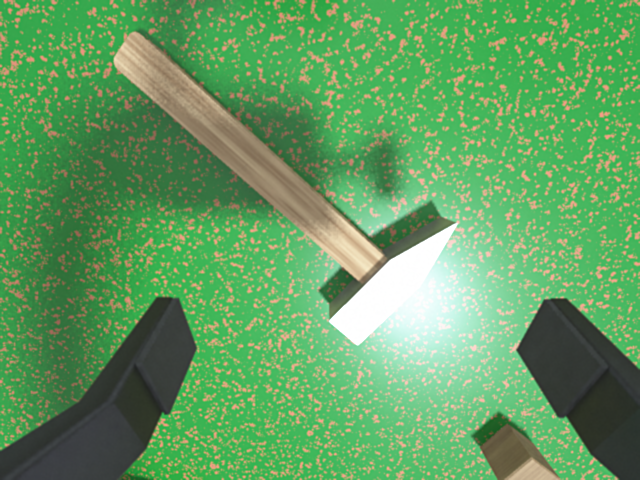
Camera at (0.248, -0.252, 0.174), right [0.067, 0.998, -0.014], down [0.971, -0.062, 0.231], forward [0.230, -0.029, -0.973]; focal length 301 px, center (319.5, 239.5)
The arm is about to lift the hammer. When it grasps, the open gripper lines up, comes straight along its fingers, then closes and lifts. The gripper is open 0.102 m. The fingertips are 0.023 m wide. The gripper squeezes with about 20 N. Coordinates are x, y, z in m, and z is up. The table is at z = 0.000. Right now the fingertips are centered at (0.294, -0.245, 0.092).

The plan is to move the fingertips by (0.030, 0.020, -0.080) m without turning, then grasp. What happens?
It's held firmly, and lifts cleanly.

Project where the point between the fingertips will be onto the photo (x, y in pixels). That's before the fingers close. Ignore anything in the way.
(378, 300)

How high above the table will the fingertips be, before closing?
0.011 m

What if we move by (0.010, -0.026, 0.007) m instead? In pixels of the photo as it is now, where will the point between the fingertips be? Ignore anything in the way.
(269, 374)

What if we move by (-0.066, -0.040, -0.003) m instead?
(196, 103)

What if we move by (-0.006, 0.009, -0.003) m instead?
(386, 299)

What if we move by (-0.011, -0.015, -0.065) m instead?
(313, 242)

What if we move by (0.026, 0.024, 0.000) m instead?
(436, 395)

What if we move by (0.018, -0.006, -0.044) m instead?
(334, 313)

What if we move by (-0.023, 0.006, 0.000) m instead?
(375, 248)

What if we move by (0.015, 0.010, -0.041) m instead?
(372, 308)
